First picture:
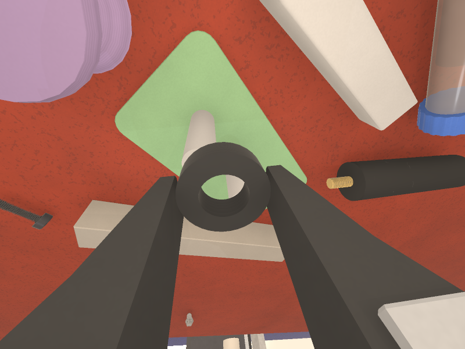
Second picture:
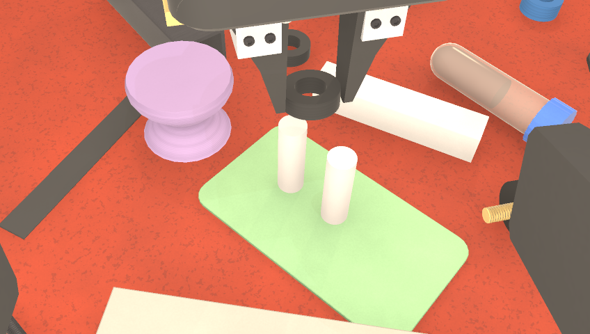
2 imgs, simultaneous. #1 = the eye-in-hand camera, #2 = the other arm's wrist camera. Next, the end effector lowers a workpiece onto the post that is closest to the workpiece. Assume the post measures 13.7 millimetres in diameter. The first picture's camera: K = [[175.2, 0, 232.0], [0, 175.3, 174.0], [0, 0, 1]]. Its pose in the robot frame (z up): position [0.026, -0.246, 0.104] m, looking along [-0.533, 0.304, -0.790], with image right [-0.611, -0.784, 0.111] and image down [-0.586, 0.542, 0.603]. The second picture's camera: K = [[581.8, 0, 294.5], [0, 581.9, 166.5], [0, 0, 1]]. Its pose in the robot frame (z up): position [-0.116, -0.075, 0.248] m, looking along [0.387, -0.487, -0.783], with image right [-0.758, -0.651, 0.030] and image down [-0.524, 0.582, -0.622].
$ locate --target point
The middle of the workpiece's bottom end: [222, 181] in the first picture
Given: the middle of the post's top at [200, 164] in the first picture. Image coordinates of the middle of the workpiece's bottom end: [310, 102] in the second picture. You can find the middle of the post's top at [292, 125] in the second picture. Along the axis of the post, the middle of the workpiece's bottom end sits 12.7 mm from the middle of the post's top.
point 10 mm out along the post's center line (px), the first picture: [198, 180]
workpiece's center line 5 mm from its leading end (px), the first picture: [223, 189]
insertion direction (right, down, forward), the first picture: [-0.11, -0.60, 0.79]
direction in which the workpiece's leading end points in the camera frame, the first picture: [-0.11, -0.48, 0.87]
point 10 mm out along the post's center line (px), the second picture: [293, 110]
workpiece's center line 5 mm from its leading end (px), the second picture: [310, 93]
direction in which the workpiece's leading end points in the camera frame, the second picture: [0.00, 0.73, 0.68]
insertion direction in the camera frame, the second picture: [-0.03, 0.62, 0.78]
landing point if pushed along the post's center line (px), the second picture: [308, 121]
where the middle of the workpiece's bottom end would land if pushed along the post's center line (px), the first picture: [220, 160]
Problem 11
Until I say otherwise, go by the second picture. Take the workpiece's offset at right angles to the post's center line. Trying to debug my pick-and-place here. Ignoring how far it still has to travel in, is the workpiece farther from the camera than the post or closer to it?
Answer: Farther
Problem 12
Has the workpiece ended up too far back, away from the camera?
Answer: Yes
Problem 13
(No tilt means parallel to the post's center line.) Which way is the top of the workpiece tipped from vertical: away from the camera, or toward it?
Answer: away
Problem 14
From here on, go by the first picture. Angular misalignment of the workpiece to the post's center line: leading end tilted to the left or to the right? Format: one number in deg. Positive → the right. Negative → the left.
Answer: 1
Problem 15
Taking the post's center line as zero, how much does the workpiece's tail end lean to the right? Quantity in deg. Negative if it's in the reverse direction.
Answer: -1
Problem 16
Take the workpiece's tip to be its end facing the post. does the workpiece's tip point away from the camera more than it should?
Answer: yes
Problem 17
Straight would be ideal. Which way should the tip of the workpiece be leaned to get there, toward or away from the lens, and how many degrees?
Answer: Toward the lens, 9°
